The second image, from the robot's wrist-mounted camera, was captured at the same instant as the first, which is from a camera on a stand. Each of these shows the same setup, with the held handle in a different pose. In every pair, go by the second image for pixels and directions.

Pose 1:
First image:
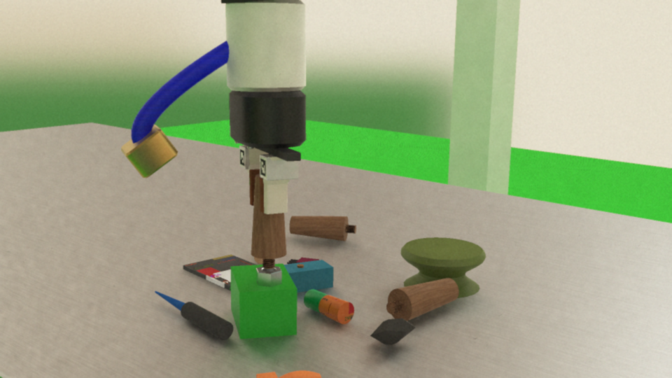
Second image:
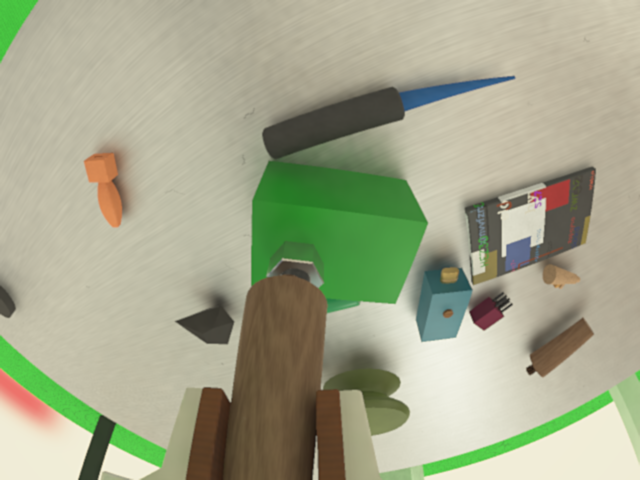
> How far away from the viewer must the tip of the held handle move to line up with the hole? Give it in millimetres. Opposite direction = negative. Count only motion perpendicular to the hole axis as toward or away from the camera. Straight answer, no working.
0.4

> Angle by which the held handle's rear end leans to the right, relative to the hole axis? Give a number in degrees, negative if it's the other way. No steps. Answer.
0

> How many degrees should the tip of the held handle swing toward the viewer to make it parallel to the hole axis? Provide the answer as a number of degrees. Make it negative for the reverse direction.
0

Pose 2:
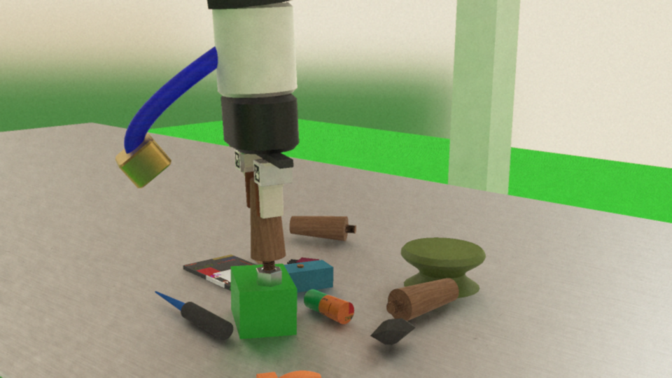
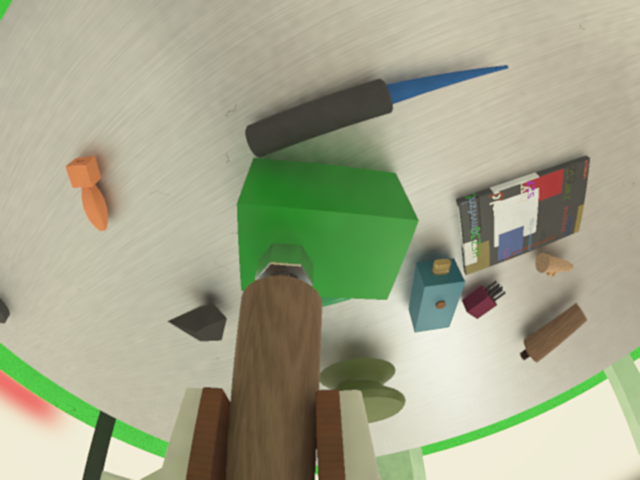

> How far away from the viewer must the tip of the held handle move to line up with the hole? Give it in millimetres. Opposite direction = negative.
-0.1

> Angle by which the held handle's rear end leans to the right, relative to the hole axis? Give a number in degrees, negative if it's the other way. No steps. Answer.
0

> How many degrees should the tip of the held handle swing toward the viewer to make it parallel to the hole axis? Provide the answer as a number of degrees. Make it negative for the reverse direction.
3

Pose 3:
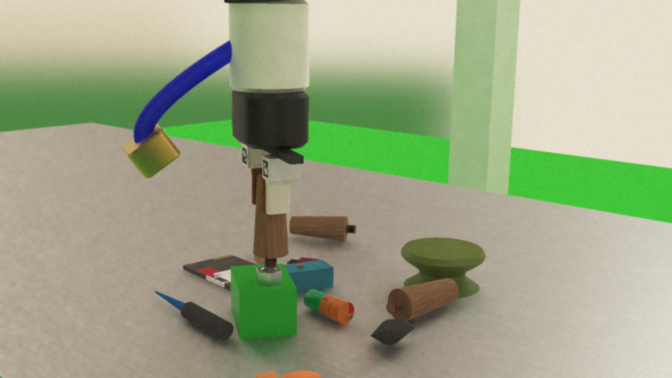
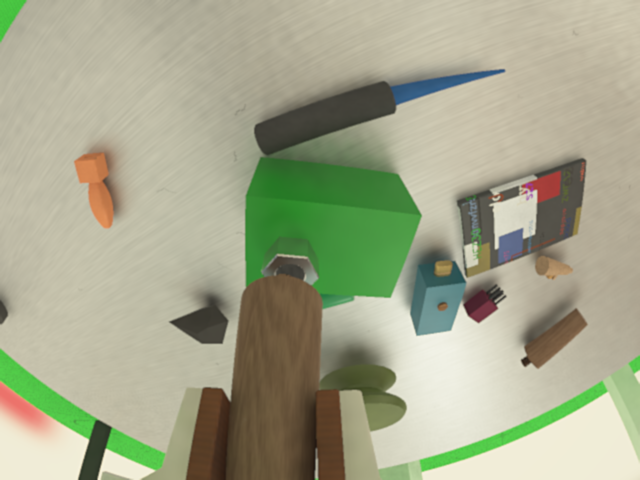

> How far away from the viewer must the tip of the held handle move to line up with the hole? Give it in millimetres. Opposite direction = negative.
-1.2

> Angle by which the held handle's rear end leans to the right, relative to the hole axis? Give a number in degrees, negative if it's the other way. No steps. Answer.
0

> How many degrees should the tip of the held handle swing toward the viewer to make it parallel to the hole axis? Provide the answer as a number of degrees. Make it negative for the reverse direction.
0
